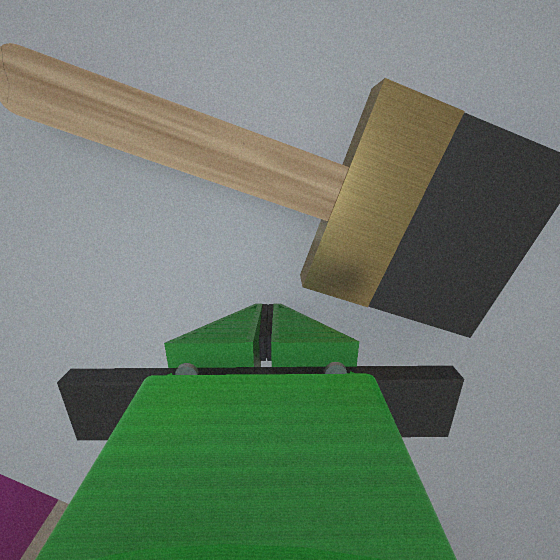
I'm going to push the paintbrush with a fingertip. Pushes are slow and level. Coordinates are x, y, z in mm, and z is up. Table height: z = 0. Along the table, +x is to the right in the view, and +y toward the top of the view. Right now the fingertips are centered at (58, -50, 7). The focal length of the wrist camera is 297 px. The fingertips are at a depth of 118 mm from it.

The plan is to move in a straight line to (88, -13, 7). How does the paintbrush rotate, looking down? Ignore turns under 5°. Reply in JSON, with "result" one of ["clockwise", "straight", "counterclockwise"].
{"result": "counterclockwise"}

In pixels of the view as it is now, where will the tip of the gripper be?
(352, 222)

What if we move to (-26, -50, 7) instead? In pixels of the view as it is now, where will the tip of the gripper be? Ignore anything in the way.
(56, 314)

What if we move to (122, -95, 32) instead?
(436, 448)
